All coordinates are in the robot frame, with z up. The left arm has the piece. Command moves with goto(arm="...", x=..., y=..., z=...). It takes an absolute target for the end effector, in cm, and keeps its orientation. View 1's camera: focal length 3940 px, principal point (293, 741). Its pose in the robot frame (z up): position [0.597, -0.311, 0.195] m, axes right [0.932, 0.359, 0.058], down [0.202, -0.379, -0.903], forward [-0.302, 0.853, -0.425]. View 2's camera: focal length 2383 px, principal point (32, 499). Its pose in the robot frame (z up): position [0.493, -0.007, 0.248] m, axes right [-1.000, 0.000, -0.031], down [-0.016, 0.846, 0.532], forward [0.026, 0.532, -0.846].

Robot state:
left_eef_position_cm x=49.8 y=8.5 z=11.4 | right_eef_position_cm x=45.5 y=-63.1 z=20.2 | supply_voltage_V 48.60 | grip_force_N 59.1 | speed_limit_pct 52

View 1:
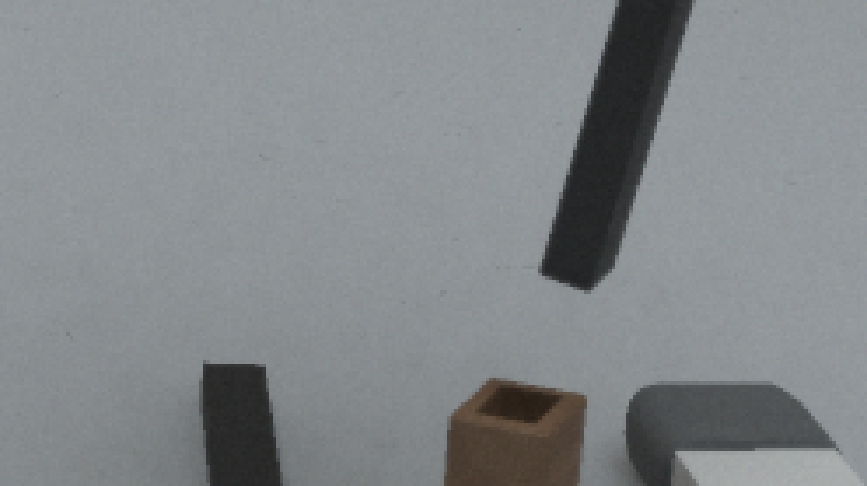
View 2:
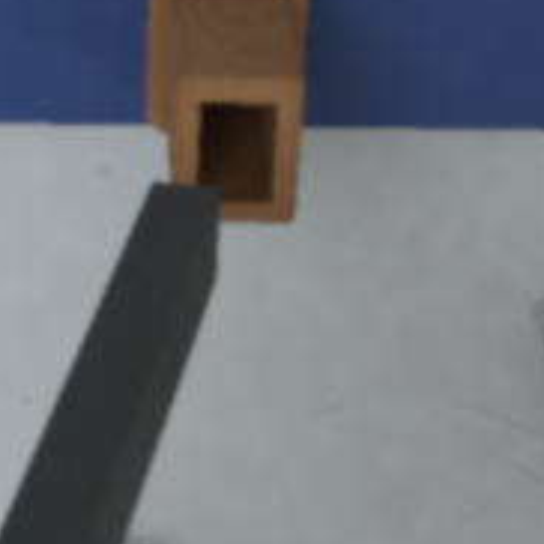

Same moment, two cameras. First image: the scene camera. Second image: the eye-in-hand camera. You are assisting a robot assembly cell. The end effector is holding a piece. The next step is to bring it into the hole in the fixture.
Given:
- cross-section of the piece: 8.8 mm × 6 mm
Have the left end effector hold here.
goto(arm="left", x=49.8, y=8.5, z=11.4)
